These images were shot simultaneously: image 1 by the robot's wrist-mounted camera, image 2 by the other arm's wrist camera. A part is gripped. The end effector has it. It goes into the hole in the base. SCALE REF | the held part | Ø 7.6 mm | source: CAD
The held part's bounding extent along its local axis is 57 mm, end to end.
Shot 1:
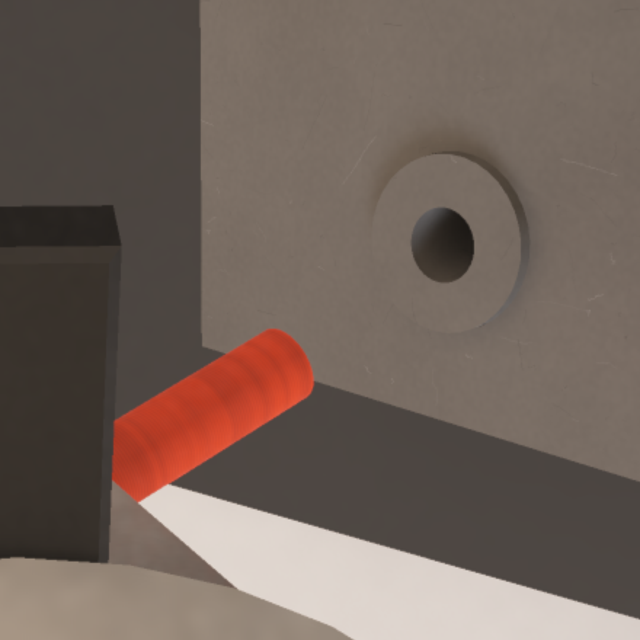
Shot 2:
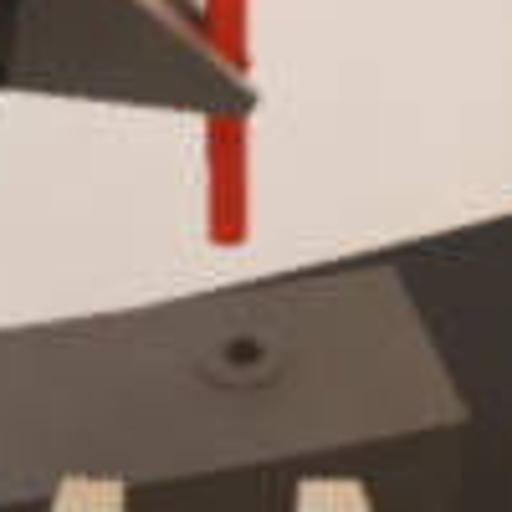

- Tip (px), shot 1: (285,364)
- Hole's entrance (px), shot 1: (442,245)
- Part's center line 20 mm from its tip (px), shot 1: (123,463)
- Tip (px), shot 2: (227,238)
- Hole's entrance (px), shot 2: (242,352)
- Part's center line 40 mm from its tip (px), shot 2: (226,30)
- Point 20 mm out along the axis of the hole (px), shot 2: (240,275)
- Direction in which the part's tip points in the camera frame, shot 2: [0.00, 0.95, 0.32]
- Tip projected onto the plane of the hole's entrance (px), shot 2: (231,331)
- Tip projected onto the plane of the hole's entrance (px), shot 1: (444,306)

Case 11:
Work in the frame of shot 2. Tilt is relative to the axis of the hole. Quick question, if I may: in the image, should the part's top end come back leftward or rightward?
It should come back 2° leftward.

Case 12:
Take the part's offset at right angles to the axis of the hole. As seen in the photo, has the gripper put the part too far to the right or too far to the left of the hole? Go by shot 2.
It has put it too far to the left.

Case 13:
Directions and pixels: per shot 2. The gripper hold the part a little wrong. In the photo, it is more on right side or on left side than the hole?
Left side

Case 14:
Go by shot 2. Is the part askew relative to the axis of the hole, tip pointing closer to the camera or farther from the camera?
Closer

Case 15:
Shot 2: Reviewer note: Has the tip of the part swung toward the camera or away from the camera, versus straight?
The tip has swung 14° toward the camera.

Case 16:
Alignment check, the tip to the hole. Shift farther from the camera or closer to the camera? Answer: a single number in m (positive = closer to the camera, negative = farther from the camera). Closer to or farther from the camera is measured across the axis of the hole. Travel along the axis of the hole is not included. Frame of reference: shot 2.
0.0060

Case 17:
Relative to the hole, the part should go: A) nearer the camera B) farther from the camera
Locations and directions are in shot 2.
A
